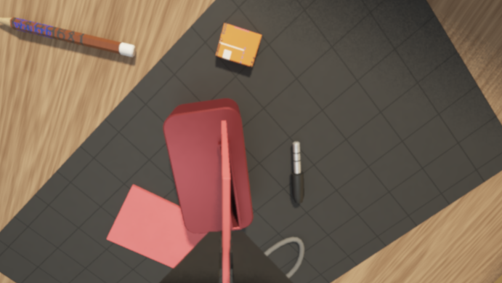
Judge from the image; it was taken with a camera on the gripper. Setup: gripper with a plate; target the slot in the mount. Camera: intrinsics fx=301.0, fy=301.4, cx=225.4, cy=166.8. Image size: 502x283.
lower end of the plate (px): [223, 167]
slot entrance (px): [230, 189]
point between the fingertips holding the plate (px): [226, 238]
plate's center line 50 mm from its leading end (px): [224, 200]
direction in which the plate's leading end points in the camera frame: [-0.02, -0.39, 0.92]
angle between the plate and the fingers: 1 degree
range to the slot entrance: 23.7 cm
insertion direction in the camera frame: [0.00, -0.37, 0.93]
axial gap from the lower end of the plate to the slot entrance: 8.6 mm
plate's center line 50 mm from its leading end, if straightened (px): [223, 199]
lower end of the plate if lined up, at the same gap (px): [230, 194]

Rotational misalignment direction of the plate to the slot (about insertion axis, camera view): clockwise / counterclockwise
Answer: clockwise

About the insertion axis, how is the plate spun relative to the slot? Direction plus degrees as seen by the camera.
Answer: CW 8°

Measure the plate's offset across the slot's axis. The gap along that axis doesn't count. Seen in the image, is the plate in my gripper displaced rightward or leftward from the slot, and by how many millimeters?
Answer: Leftward, 4.8 mm

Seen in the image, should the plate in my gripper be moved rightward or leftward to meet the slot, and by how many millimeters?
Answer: Rightward, 4.8 mm

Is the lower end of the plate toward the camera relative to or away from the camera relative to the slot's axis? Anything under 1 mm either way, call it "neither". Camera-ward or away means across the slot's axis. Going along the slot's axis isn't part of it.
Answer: toward

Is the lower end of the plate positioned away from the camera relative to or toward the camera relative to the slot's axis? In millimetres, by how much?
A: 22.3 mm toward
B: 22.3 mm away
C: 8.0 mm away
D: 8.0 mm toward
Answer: A
